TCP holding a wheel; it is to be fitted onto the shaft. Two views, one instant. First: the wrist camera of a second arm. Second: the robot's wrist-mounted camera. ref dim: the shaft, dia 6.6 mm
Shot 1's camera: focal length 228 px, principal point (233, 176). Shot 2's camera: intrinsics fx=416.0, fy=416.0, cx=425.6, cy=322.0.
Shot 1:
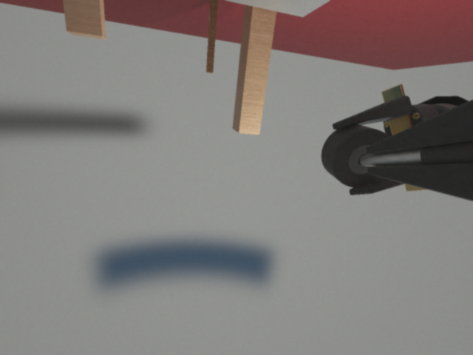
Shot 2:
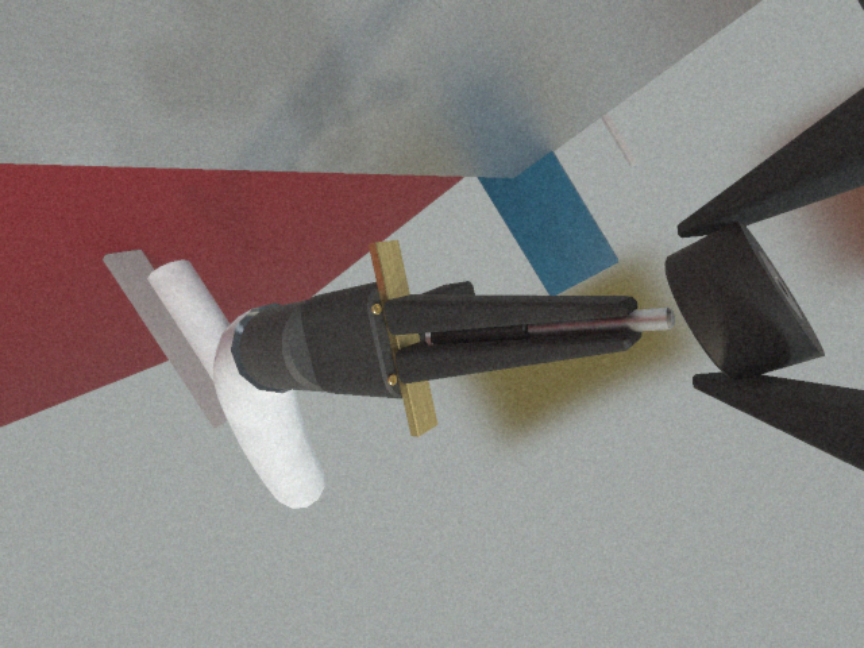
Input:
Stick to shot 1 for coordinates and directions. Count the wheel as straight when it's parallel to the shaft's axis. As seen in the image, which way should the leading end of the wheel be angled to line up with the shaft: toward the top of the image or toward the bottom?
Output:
top

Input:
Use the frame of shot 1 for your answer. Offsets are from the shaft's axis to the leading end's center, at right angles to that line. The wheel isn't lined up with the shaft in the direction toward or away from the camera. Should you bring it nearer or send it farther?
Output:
Nearer

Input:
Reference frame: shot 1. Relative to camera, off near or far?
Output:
Far

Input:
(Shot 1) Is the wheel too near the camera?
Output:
No

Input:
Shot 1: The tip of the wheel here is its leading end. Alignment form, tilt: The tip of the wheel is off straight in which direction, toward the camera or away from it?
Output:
The tip is off straight by 3° away from the camera.

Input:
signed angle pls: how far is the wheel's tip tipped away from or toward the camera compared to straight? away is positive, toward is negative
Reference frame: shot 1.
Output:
+3°

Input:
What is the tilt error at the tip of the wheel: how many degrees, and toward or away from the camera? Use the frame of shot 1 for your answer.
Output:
3° away from the camera
